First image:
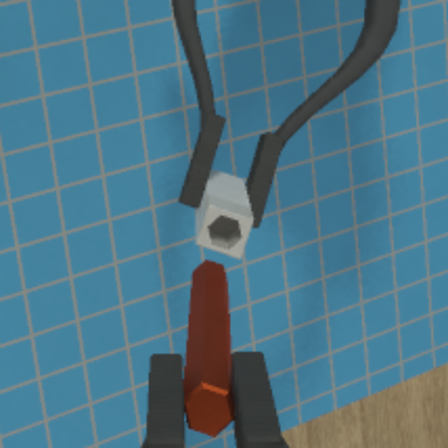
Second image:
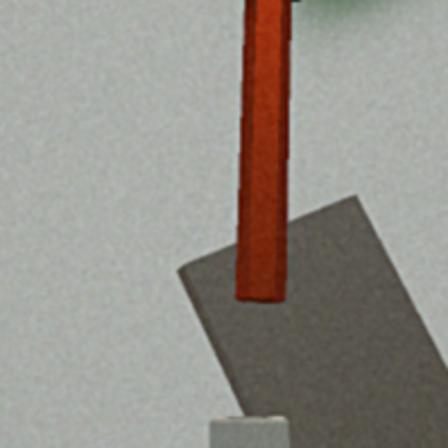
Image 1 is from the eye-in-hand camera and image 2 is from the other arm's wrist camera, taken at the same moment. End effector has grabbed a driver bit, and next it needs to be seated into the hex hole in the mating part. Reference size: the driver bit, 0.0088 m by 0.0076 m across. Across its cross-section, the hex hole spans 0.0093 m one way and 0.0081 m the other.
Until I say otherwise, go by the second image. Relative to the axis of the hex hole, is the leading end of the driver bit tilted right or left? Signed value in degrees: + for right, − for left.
-2

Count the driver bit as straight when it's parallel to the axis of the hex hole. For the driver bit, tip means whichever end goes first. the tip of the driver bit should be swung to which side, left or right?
right

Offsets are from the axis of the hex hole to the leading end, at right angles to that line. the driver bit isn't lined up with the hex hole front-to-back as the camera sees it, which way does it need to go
forward, toward the camera

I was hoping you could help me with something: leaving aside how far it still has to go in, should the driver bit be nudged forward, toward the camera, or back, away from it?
forward

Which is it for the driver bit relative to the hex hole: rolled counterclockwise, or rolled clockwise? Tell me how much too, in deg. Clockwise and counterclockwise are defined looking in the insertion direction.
counterclockwise, 1°

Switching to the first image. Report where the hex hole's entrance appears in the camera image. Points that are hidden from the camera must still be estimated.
(224, 232)

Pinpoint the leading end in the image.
(210, 276)

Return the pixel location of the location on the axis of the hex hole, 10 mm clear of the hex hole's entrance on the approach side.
(226, 244)

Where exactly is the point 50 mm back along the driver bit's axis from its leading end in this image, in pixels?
(209, 363)

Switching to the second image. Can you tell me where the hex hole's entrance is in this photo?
(248, 417)

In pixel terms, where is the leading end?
(260, 302)

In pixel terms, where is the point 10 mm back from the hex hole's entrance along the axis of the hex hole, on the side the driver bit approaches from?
(247, 353)

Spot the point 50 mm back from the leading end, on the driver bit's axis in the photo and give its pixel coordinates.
(267, 25)

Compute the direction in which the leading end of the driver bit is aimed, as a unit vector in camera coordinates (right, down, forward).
[-0.03, 0.97, -0.24]

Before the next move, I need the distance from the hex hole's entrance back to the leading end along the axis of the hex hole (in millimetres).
18.6 mm

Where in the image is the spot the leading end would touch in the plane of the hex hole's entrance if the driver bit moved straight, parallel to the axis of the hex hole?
(261, 416)

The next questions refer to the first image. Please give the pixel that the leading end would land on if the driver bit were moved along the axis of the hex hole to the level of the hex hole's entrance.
(208, 252)

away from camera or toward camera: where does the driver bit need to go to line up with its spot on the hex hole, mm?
toward camera, 4.7 mm

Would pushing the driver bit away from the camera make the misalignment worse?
Yes

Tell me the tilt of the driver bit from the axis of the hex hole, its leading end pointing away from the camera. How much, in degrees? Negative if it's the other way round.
2
